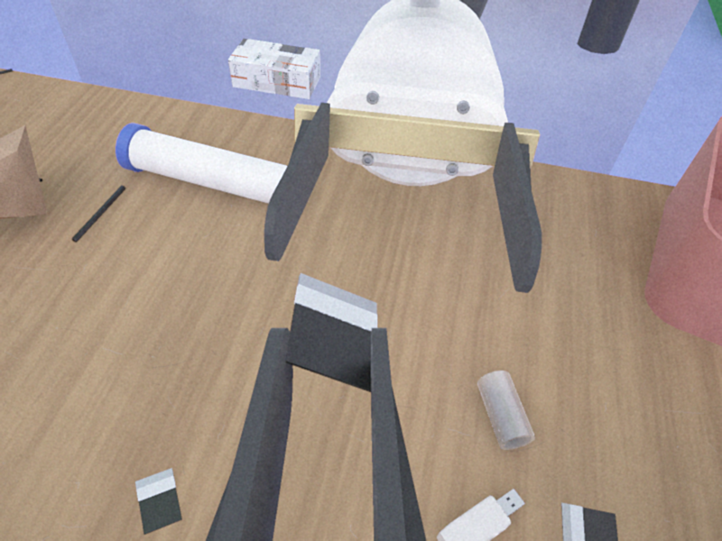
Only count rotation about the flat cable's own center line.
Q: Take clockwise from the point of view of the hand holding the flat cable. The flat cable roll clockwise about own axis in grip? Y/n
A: yes
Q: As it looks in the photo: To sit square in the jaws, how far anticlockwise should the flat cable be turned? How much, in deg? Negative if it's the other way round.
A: 26.0
